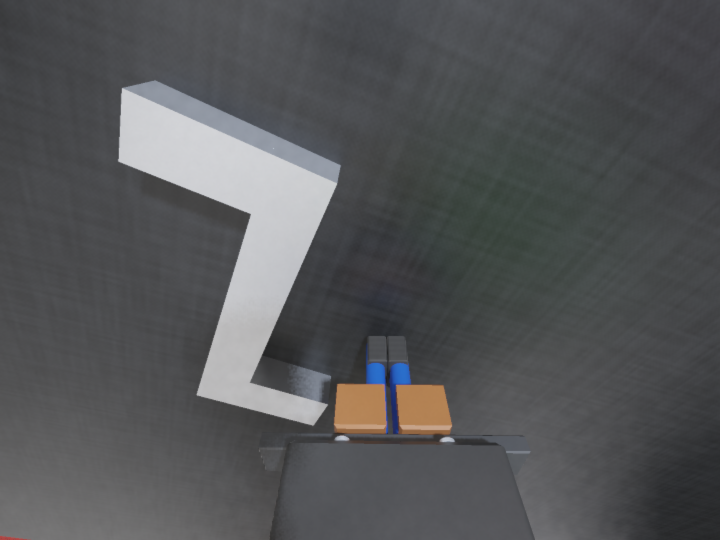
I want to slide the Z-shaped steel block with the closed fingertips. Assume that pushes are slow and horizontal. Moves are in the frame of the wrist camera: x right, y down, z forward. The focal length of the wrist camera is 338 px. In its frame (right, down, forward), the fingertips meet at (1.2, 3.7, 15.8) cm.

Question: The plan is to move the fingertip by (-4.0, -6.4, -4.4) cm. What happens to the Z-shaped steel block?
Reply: It slides, and turns counterclockwise by about 15° (seen from above).
